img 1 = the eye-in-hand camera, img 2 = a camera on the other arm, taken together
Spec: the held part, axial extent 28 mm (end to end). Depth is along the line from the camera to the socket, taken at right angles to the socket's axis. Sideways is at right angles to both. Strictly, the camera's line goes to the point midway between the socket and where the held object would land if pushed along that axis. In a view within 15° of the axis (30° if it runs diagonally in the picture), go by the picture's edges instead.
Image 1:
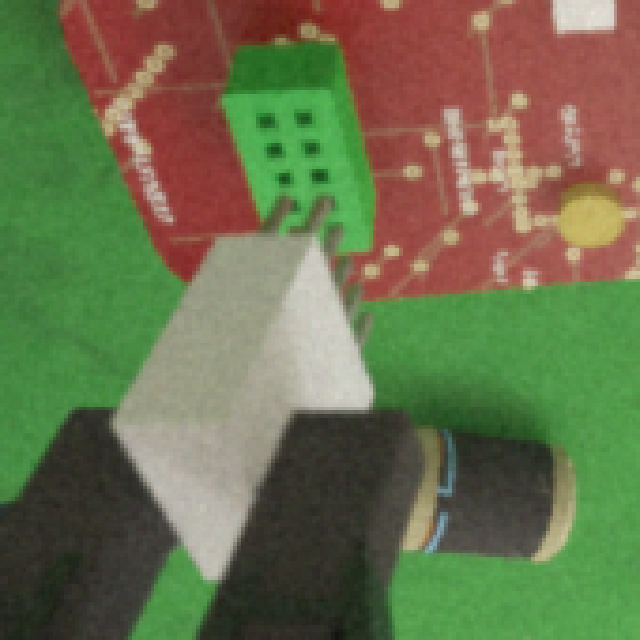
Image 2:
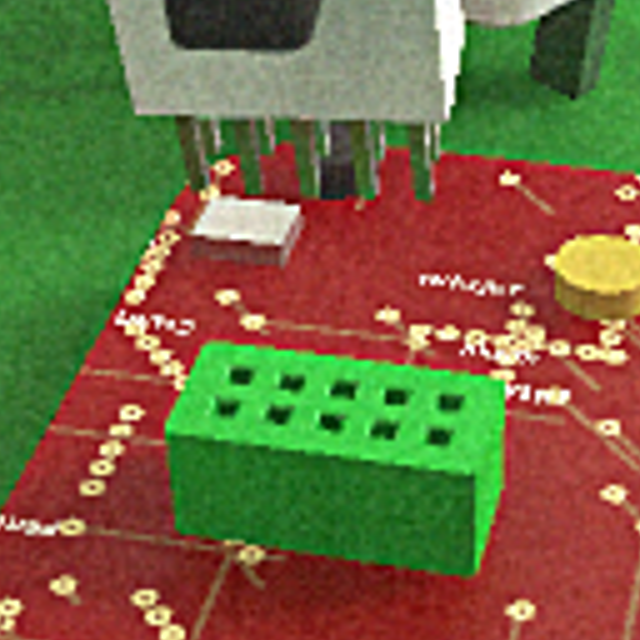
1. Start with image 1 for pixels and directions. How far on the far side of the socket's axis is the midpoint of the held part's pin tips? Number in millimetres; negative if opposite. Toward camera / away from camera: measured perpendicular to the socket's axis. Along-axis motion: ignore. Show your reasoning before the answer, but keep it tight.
Image 1: tip at (328, 259), socket at (301, 178)
Image 2: tip at (316, 171), socket at (336, 404)
Let g be the gap along the axis, d the offset away from image 1's camera, and s the offset to the right in image 1
s ≈ 3.4 mm
In image 1 it looks 6.8 mm out along the axis: 0.62 g + 0.78 d - 0.02 s = 6.8
In image 2 it looks 14.5 mm out along the axis: 0.79 g - 0.34 d + 0.51 s = 14.5
Solving: g = 14.9 mm, d = -3.0 mm
Answer: -3.0
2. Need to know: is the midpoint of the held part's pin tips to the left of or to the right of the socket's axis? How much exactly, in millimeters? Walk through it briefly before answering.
Tip at (328, 259), socket at (301, 178)
Gap along the axis ≈ 14.8 mm
Pushed straight in, it lands at (341, 161)
Its miss has a component of 36.7 px to the right
Scale that way ≈ 10.68 px/mm
Offset = 36.7 / 10.68 = 3.4 mm
Answer: right, 3.4 mm
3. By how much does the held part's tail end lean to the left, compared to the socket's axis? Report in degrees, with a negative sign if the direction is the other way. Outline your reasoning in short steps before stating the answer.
Tip at (328, 259)
20 mm back along its center line: (252, 425)
If it were straight, that would be at (305, 427)
The difference has a component of 53.6 px to the left
At about 13.58 px/mm, that's 53.6 / 13.58 = 3.9 mm
Its tail end leans asin(3.9 / 20) = 11° that way, so its tip points to the right
Answer: 11
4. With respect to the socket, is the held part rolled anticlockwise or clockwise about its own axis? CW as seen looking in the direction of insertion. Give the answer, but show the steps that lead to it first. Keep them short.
Across its tip, its midline runs from (303, 259) to (352, 259)
Matched to the socket, that would run from (303, 258) to (352, 261)
So it's rolled about 4° anticlockwise
Answer: anticlockwise
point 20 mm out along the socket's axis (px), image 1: (277, 317)
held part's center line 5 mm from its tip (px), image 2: (306, 110)
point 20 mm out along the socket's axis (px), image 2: (324, 136)
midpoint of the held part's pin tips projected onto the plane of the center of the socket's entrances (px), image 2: (325, 362)
